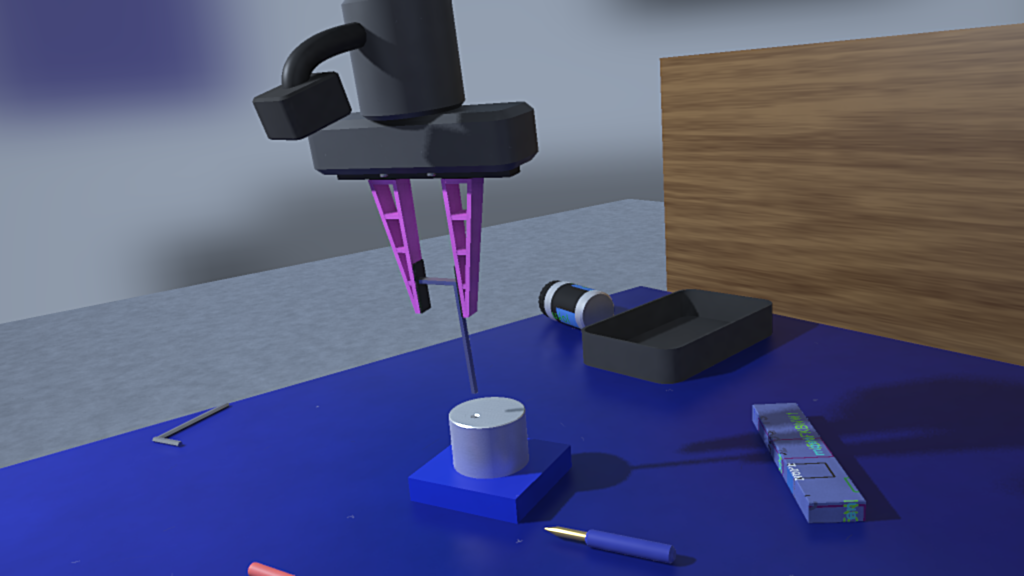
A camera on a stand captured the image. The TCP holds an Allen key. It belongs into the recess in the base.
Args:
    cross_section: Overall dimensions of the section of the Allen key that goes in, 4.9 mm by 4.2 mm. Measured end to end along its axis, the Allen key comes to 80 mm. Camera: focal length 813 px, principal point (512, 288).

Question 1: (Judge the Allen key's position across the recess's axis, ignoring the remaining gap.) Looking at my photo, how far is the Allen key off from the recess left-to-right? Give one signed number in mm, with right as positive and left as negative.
+2 mm
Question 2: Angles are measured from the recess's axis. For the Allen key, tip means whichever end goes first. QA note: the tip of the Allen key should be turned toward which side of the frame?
Left
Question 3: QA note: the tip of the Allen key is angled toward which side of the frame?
Right
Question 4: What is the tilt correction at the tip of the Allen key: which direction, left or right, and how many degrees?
Left, 4°
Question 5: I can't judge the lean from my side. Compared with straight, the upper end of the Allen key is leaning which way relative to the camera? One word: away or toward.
toward
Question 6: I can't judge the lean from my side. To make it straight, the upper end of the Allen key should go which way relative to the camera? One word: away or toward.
away
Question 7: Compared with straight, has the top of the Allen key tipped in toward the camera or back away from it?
It has tipped 6 degrees in toward the camera.
